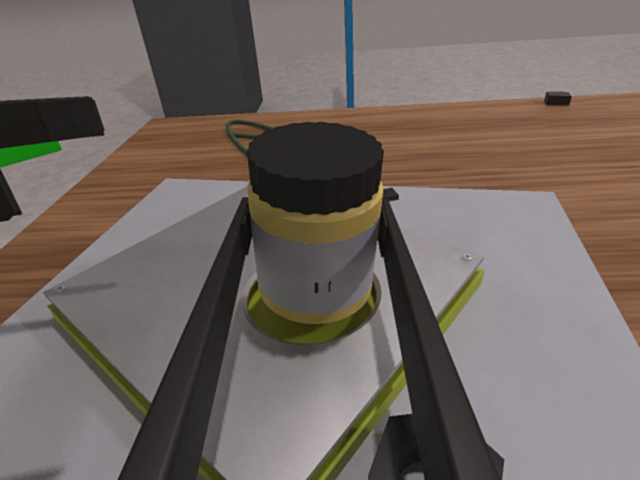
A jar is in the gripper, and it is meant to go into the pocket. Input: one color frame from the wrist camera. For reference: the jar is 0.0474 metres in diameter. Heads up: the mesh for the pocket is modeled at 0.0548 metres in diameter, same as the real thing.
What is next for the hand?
Tilt the jar's upper end 4 degrees to the left and 3 degrees further from the camera, pivoting on its leading end. Then slide it straight in.
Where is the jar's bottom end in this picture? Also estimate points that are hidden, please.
[315, 284]
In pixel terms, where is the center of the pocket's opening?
[311, 290]
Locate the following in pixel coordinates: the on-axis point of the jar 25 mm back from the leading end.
[315, 236]
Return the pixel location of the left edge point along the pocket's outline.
[246, 297]
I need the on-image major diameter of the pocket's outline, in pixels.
131 px
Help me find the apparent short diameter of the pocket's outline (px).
87 px
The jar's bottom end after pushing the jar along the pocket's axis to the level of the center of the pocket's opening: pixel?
[315, 287]
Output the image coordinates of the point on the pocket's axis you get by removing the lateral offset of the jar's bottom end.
[310, 287]
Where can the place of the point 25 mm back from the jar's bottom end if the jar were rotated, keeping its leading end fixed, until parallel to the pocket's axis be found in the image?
[310, 235]
